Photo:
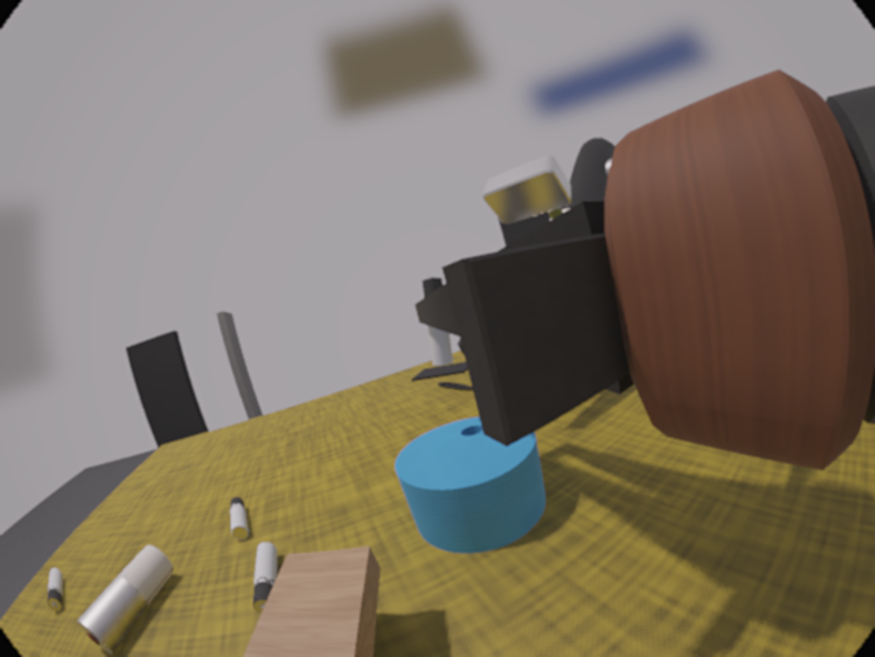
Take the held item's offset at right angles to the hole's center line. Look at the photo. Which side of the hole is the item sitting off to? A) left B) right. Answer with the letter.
A

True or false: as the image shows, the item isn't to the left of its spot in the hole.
False

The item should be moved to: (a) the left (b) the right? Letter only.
b

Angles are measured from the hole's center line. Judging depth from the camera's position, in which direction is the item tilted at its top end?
Away from the camera's position

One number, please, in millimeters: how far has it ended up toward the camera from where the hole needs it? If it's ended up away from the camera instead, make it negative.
-13.3 mm

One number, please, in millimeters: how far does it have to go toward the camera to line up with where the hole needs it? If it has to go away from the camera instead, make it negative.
+13.3 mm

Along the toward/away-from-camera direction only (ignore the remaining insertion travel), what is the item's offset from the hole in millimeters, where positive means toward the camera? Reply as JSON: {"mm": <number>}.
{"mm": -13.3}

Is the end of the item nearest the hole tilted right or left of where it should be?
left
